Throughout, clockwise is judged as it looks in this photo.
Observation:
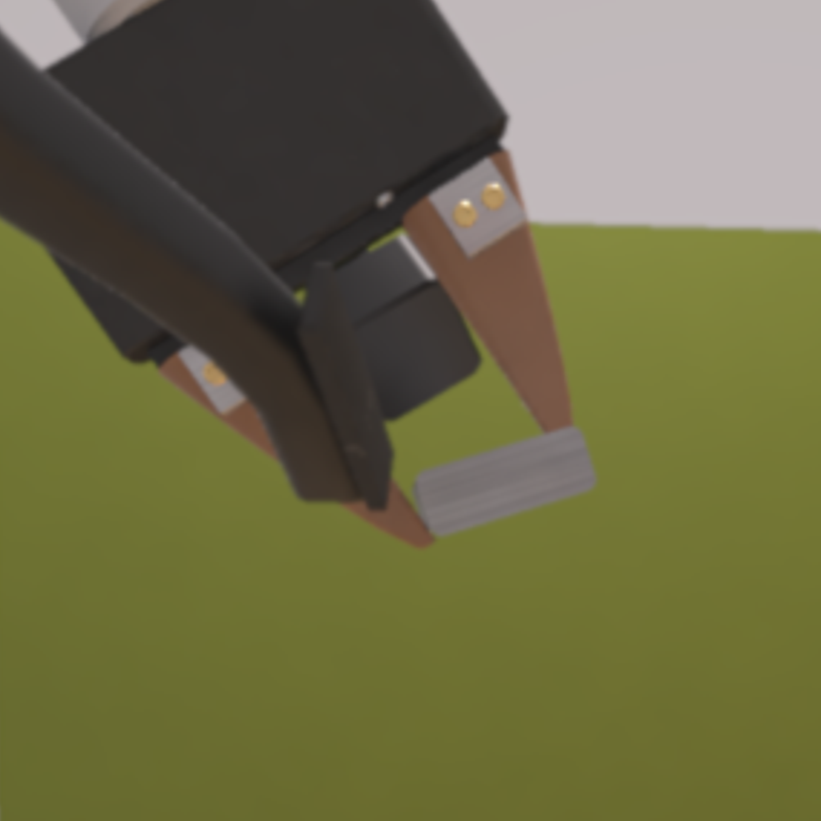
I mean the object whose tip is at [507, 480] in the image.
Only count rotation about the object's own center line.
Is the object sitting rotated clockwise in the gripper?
yes
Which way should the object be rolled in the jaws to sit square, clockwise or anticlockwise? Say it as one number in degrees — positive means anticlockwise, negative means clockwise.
16.6
